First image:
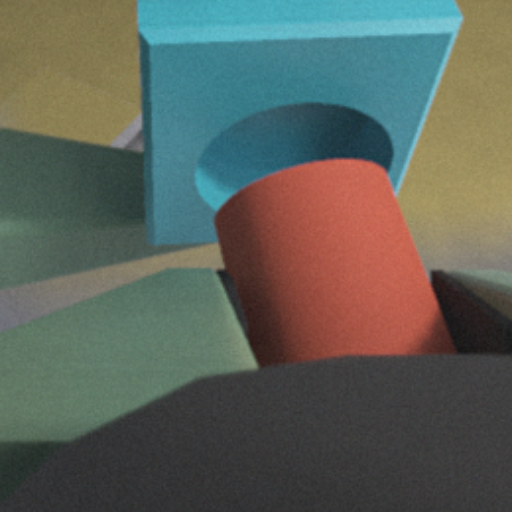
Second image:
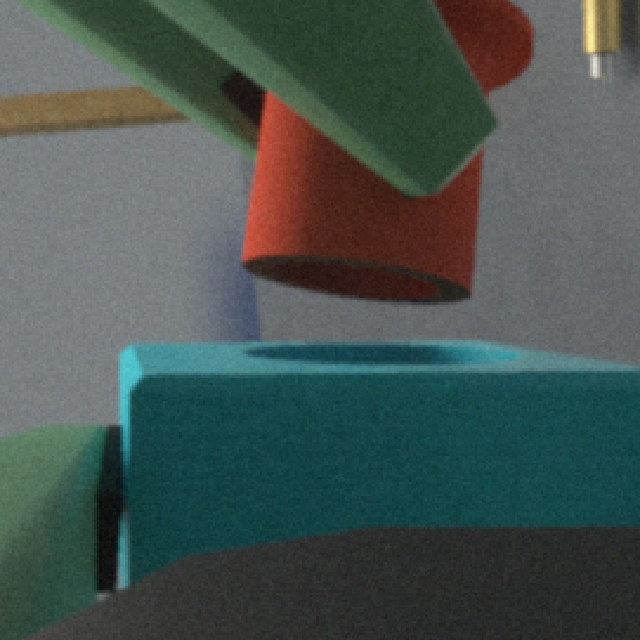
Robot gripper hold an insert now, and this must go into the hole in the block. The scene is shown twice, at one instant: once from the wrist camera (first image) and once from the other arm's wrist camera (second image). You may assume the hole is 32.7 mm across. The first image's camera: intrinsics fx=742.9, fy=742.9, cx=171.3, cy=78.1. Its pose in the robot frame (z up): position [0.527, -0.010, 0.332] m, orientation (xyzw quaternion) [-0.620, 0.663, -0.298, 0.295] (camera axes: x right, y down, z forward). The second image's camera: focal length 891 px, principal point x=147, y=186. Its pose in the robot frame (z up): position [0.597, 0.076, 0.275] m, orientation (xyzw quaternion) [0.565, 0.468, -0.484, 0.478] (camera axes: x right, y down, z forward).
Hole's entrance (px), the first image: x=293, y=169
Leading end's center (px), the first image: x=300, y=203
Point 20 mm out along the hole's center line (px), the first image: x=317, y=278
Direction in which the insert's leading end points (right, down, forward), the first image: [-0.19, -0.81, 0.55]
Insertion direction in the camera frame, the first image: [-0.06, -0.71, 0.70]
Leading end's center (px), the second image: x=353, y=281
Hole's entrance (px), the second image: x=376, y=352
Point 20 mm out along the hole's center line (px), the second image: x=370, y=189
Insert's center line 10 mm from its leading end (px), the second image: x=362, y=202
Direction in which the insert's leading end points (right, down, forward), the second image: [-0.17, 0.96, -0.24]
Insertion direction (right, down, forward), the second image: [0.00, 0.99, -0.11]
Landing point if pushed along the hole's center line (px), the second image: x=355, y=353
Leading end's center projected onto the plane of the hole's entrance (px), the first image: x=290, y=159
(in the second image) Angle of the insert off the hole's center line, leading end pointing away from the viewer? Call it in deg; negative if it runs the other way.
-10.2
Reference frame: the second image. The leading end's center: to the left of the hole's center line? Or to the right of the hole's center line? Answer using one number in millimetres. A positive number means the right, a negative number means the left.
-2.5
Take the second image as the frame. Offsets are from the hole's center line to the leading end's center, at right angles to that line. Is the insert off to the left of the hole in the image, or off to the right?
It's off to the left.
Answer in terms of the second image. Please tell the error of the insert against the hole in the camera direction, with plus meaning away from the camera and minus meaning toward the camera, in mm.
-1.6 mm
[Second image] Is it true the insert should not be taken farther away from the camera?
No
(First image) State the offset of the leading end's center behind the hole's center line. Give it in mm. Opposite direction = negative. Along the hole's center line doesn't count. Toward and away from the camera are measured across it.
-2.9
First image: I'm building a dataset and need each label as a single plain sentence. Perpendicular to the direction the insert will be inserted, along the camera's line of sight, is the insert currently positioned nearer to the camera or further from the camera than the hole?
It is positioned nearer to the camera.
